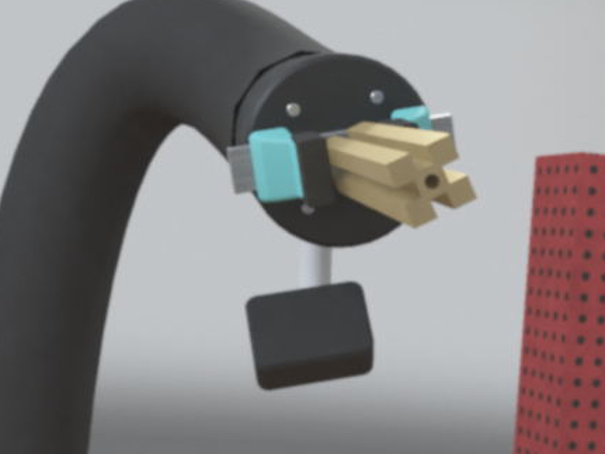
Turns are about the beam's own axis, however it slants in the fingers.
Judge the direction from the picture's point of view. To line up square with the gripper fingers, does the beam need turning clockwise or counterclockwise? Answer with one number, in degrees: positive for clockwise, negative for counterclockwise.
+16
